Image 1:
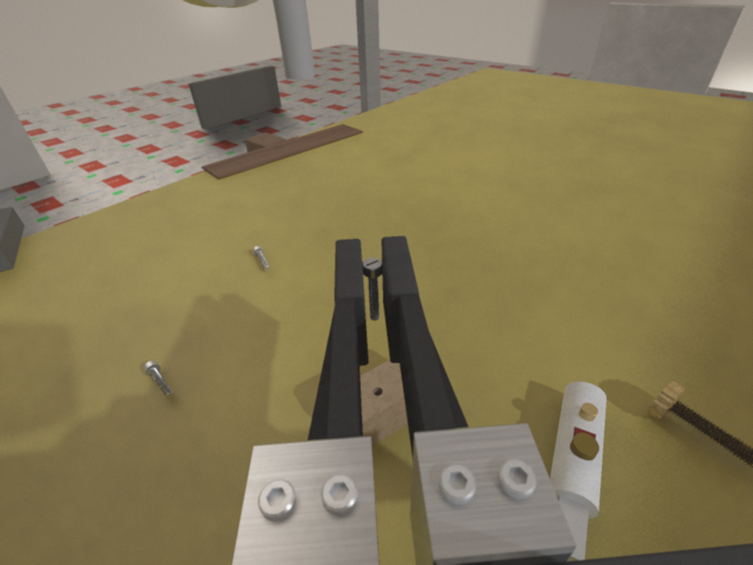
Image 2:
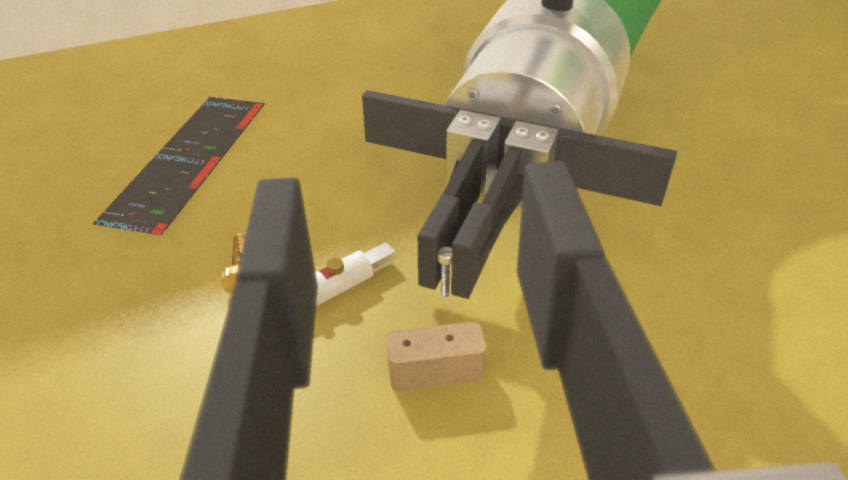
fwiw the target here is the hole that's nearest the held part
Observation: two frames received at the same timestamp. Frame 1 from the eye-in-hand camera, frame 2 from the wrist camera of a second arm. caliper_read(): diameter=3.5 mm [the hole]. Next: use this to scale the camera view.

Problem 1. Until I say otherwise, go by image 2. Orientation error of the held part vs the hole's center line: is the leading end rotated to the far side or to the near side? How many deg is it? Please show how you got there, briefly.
If it were straight, the held part would be seen about 43° from end-on
It's seen about 43° from end-on
Its top leans 43 - 43 = 0°
=> 0°
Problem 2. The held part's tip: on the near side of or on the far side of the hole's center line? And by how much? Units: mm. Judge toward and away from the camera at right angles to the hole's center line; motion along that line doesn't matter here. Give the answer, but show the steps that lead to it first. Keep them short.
Image 2: leading end at [445, 294], hole at [449, 338]
Image 1: leading end at [374, 317], hole at [377, 391]
Let g be the gap along the axis, d the offset away from image 2's camera, and s the offset to the right in image 2
s ≈ -2.0 mm
In image 2 it looks 15.1 mm out along the axis: 0.64 g + 0.77 d = 15.1
In image 1 it looks 21.5 mm out along the axis: 0.59 g - 0.76 d - 0.28 s = 21.5
Solving: g = 29.3 mm, d = -4.8 mm
=> 4.8 mm to the near side
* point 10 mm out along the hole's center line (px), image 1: [376, 372]
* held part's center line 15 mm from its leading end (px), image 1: [373, 278]
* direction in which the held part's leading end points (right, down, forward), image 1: [0.02, 0.78, 0.63]
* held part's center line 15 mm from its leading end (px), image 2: [445, 263]
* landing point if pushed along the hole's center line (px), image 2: [444, 347]
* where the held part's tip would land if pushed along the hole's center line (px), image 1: [377, 378]
